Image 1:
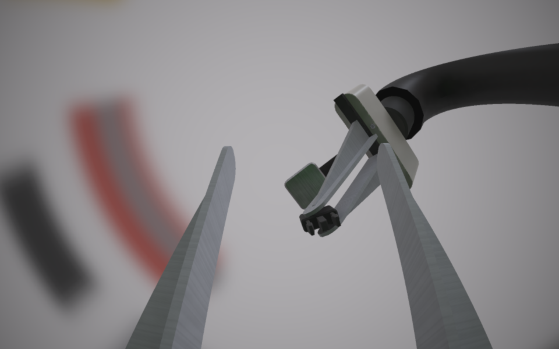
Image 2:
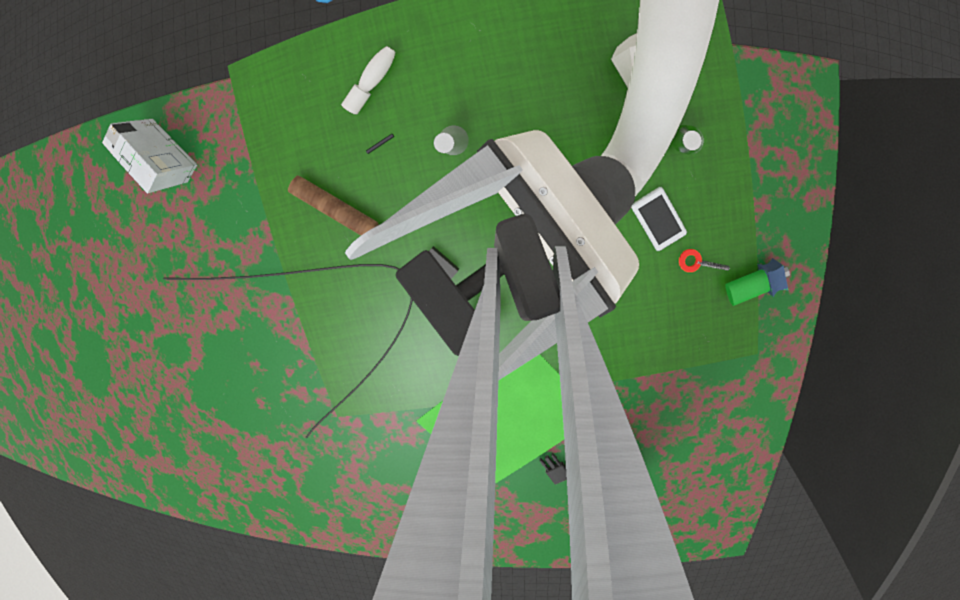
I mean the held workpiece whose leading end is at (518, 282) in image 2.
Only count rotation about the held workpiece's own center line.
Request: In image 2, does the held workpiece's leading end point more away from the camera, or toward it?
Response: Away

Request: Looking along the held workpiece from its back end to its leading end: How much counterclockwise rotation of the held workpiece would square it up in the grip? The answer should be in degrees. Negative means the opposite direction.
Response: -19

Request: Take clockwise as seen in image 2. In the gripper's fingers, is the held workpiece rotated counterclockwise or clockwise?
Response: Counterclockwise
